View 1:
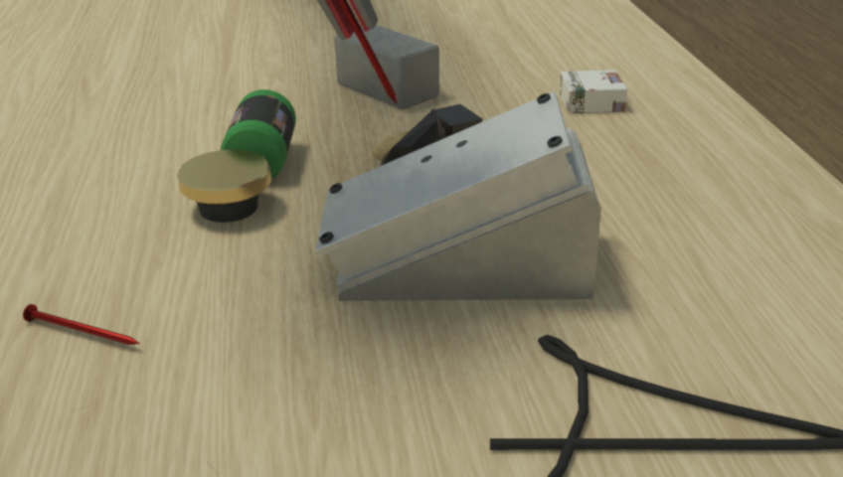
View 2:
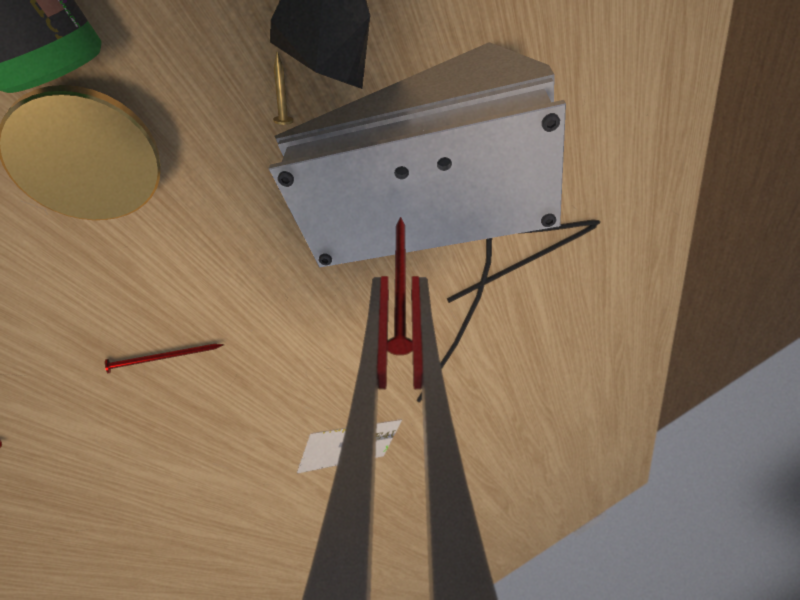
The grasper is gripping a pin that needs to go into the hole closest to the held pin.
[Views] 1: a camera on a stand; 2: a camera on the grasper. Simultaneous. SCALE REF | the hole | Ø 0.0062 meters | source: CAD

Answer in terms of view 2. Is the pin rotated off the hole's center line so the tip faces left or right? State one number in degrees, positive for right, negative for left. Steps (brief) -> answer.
Tip at x=400, y=217
50 mm back along its center line: x=400, y=324
If it were straight, that would be at x=399, y=324
The difference has a component of 0.4 px right
At about 3.47 px/mm, that's 0.4 / 3.47 = 0.1 mm
Its tail end leans asin(0.1 / 50) = 0° that way
So: 0
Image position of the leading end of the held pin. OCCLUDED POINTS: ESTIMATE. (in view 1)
x=396, y=104
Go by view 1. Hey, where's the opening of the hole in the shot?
x=426, y=158
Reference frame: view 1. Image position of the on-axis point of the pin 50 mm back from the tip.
x=344, y=3
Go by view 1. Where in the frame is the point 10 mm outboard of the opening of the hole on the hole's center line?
x=416, y=140
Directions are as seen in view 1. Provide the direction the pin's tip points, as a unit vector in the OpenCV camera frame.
[0.43, 0.78, 0.46]
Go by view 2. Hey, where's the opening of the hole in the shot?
x=401, y=172
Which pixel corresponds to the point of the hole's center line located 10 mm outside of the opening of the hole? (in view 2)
x=401, y=186
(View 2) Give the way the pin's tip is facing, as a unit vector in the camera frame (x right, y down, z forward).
[0.00, -0.74, 0.67]
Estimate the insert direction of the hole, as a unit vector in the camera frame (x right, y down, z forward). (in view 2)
[0.01, -0.74, 0.67]
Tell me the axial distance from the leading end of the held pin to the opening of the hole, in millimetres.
29.8 mm
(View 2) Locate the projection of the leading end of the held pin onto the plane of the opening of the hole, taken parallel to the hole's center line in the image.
x=401, y=172
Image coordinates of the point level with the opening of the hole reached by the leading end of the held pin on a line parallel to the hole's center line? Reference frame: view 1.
x=425, y=159
